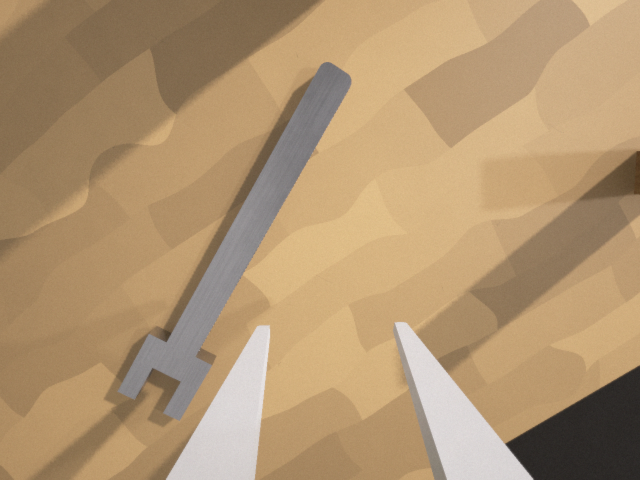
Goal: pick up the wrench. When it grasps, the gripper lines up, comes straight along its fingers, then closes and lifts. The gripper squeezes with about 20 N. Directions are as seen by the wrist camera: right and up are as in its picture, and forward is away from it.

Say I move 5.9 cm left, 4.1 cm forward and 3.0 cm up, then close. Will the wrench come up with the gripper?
No.

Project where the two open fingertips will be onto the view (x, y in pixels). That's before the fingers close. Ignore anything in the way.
(173, 255) and (271, 253)

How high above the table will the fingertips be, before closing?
1.2 cm

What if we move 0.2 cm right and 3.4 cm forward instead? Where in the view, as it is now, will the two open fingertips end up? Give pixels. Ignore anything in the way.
(282, 312) and (383, 310)

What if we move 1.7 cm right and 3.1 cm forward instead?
(310, 313) and (412, 311)
